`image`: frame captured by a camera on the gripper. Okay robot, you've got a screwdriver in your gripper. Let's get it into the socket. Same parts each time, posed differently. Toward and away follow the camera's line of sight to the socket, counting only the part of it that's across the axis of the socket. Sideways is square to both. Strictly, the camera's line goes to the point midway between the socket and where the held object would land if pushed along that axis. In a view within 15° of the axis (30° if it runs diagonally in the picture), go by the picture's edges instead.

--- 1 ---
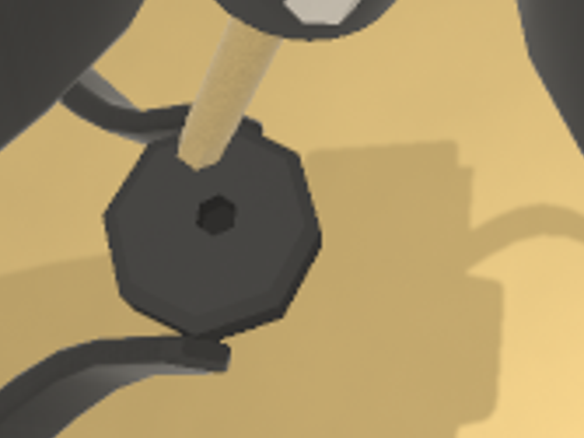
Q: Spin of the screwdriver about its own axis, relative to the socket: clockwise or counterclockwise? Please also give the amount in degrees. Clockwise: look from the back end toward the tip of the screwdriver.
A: 0°
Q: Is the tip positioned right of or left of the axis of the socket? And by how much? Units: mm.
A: Right, 0.1 mm
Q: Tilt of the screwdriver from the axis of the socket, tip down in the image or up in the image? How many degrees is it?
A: Down, 4°
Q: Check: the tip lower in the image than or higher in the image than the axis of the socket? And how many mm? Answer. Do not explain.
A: Higher, 2.8 mm
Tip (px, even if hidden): (199, 148)
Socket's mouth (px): (216, 215)
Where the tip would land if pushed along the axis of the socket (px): (219, 198)

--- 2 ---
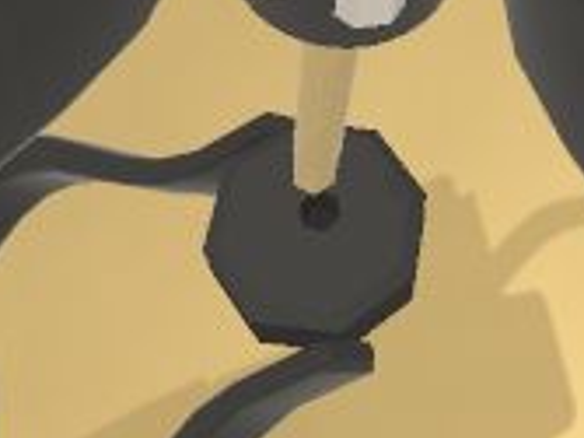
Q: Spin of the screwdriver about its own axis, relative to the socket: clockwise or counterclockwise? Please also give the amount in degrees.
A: Clockwise, 10°
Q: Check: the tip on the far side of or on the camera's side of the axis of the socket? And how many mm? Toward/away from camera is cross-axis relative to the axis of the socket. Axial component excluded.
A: Camera's side, 0.1 mm
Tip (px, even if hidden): (313, 174)
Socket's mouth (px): (319, 211)
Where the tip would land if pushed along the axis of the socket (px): (319, 211)

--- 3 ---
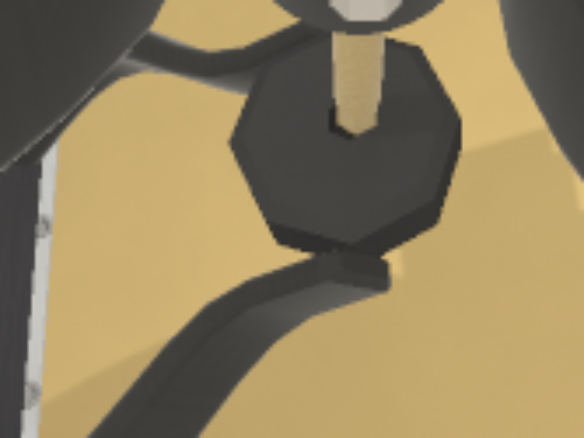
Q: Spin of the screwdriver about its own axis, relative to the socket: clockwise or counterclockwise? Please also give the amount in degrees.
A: Clockwise, 8°
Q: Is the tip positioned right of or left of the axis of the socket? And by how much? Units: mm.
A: Right, 1.5 mm
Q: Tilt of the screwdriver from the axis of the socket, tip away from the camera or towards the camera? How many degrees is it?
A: Away, 6°
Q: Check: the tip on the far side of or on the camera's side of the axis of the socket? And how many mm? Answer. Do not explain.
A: Camera's side, 0.7 mm
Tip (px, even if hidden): (357, 114)
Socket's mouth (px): (348, 118)
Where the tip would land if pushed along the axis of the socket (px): (358, 119)

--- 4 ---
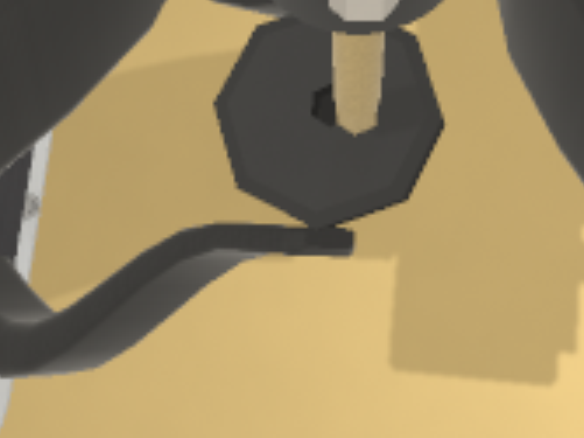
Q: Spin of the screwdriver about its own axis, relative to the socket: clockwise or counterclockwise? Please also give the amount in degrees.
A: 0°
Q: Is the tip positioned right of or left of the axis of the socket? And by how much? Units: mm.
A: Right, 4.3 mm
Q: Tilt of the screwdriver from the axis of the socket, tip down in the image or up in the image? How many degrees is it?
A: Down, 11°
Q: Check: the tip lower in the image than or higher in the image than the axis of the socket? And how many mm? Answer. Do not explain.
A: Lower, 1.8 mm
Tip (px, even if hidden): (357, 114)
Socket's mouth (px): (332, 104)
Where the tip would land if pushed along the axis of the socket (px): (359, 116)

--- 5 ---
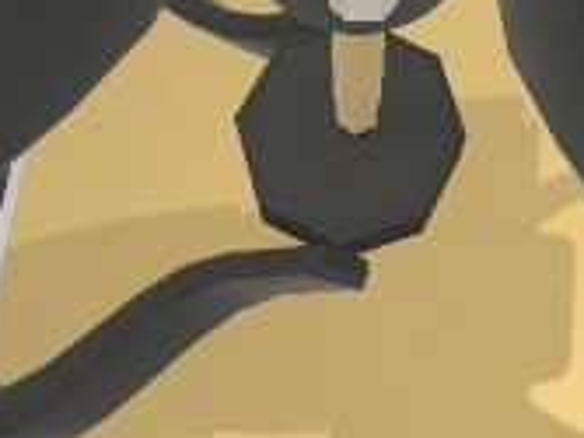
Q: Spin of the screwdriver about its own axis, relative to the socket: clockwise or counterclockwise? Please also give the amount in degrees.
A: 0°
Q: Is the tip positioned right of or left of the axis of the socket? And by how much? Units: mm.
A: 0.0 mm
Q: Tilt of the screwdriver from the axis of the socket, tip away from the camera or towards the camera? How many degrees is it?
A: 0°
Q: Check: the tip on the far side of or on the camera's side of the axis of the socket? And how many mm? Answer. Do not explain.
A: 0.0 mm
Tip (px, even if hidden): (357, 114)
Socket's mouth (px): (357, 117)
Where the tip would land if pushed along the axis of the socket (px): (357, 117)

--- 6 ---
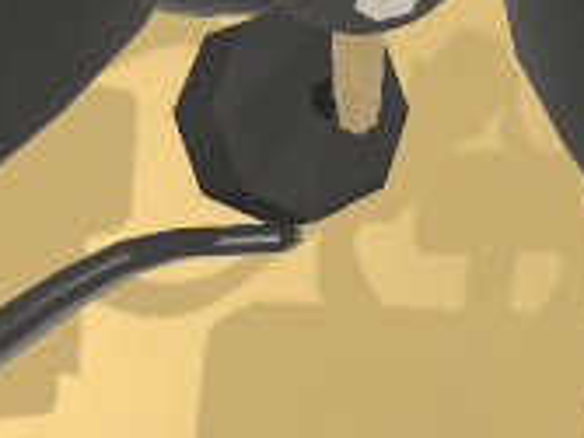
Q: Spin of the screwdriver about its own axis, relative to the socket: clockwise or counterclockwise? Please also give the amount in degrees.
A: Counterclockwise, 3°
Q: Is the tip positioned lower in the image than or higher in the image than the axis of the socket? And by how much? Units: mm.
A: Lower, 3.2 mm
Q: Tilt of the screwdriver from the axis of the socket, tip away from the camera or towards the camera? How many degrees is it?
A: Away, 30°
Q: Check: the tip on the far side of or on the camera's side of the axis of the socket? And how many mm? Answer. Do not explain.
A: Camera's side, 0.8 mm
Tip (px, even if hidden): (357, 114)
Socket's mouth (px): (328, 99)
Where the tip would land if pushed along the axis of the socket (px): (328, 120)

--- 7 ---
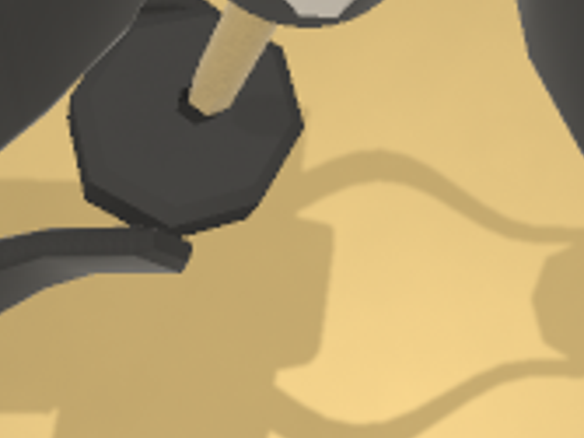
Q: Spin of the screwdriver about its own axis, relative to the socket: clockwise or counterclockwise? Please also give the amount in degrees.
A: 0°
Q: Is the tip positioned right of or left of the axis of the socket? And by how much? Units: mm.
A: Right, 1.0 mm
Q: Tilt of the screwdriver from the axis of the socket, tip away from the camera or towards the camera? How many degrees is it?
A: 0°
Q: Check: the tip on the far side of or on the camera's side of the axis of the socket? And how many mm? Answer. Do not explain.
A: Camera's side, 1.0 mm
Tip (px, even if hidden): (210, 94)
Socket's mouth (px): (199, 103)
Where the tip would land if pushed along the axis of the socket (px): (202, 111)

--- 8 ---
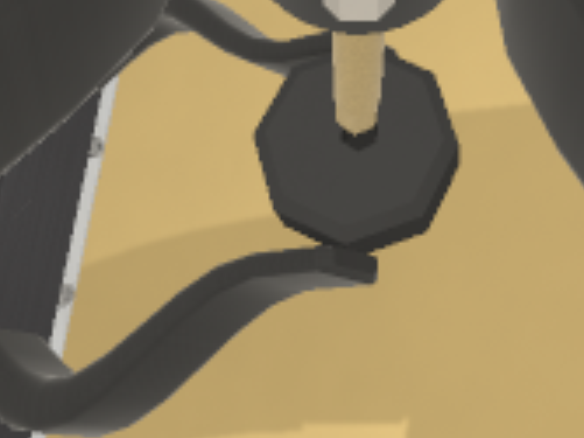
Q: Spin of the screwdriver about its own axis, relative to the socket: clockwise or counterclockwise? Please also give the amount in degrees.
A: Clockwise, 2°
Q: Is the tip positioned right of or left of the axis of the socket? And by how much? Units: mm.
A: Right, 0.5 mm
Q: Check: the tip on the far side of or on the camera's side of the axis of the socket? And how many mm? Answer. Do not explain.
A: Camera's side, 5.2 mm
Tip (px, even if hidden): (357, 114)
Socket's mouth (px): (359, 131)
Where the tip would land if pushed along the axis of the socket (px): (371, 158)
